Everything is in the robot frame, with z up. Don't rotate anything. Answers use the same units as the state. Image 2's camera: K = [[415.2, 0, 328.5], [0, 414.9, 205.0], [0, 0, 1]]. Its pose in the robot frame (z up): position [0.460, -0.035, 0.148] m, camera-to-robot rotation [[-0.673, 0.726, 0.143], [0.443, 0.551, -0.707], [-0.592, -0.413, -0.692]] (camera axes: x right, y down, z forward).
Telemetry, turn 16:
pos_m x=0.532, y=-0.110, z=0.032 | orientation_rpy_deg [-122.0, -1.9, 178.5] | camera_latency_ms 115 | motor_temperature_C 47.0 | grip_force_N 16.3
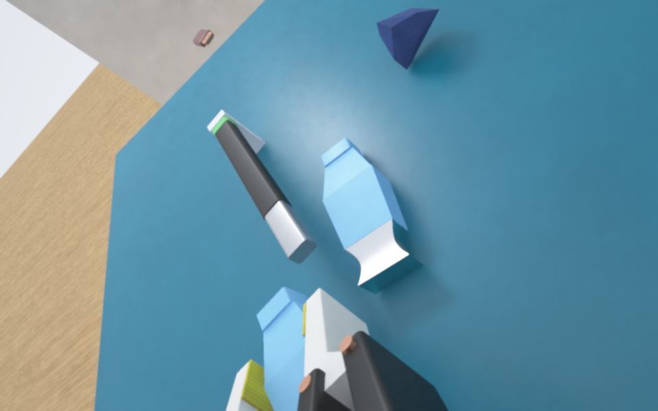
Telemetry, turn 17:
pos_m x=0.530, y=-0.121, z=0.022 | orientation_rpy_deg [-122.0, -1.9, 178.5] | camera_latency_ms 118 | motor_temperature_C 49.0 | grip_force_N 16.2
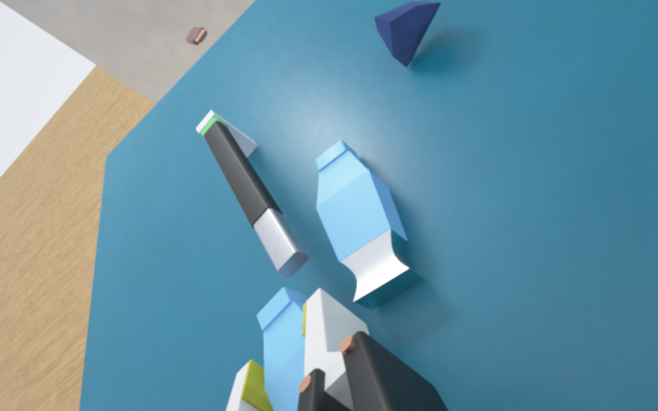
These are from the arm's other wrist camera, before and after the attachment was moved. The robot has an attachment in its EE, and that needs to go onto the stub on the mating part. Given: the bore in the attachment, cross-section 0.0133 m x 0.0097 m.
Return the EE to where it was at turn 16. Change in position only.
x=0.002, y=0.011, z=0.010
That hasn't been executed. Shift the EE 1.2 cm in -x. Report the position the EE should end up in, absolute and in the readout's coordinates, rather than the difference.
x=0.518, y=-0.121, z=0.022
